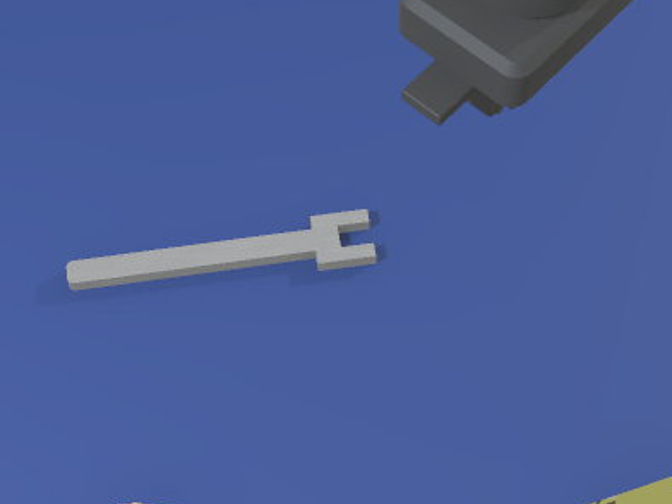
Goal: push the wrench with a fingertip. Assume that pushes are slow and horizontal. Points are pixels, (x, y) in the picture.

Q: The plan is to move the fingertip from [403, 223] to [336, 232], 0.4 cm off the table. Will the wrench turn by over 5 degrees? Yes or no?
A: No
